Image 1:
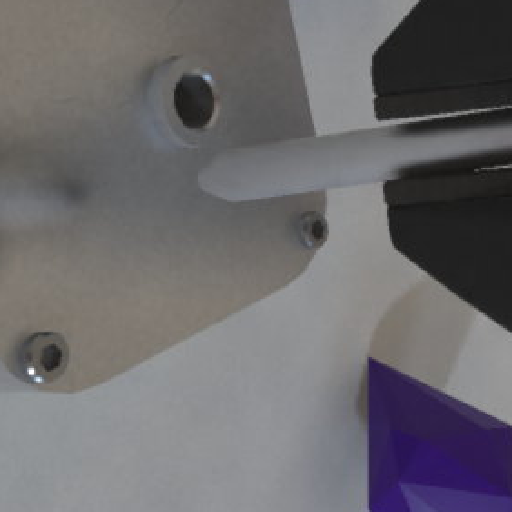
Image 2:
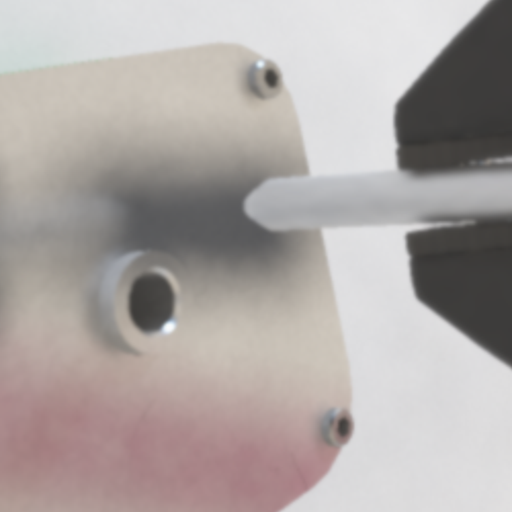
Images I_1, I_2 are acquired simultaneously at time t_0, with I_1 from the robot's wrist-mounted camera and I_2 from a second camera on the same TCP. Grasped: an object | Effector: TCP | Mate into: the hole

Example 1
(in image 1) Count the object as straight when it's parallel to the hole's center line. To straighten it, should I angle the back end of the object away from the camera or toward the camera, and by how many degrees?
Toward the camera, 7 degrees
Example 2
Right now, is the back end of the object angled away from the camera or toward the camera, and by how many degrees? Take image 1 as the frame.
Away from the camera, 7 degrees
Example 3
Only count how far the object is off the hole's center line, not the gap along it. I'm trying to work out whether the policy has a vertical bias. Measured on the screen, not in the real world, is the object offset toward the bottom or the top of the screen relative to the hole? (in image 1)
Bottom
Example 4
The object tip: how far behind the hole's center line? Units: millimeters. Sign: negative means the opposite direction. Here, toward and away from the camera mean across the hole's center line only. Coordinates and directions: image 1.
-8.2
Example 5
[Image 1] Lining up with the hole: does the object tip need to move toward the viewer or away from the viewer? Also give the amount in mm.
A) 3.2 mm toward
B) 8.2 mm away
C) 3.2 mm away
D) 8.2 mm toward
B
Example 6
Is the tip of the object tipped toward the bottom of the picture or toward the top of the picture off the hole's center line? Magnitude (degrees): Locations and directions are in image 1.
2 degrees down
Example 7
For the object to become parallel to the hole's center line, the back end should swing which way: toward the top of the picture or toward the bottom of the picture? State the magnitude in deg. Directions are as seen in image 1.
2 degrees down
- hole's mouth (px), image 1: [197, 100]
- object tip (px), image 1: [205, 179]
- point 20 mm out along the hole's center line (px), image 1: [333, 81]
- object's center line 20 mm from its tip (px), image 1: [368, 156]
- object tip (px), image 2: [253, 205]
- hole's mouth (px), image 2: [155, 302]
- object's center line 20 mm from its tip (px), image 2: [387, 197]
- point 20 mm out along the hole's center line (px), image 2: [301, 292]
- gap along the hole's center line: 7.7 mm
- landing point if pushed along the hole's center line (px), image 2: [201, 211]
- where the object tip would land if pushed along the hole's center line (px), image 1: [153, 184]
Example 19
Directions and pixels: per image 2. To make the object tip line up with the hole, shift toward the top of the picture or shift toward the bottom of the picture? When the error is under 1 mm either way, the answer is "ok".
down
